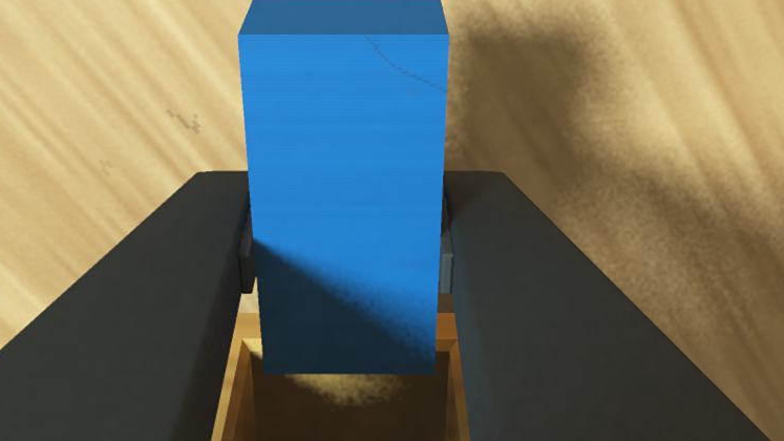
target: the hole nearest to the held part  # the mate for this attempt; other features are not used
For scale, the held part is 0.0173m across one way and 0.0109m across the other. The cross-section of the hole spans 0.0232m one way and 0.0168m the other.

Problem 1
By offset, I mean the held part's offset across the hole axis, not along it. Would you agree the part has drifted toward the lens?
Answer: No
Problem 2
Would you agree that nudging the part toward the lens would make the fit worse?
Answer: No
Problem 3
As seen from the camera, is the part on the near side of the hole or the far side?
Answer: far
